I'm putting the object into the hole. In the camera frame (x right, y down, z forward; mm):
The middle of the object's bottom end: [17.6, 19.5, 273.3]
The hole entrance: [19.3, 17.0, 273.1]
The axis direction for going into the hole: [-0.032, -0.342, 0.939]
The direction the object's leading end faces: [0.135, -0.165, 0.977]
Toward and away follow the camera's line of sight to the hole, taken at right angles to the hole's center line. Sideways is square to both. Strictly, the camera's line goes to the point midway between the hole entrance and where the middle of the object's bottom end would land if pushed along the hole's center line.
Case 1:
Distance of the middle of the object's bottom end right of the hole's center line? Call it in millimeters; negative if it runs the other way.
-2.2
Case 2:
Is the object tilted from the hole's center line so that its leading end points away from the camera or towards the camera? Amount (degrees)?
Away, 12.4°
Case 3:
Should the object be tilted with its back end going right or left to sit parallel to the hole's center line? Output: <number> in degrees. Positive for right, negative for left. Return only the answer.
6.9
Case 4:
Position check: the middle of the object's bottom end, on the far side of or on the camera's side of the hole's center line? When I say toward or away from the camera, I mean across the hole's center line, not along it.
Far side
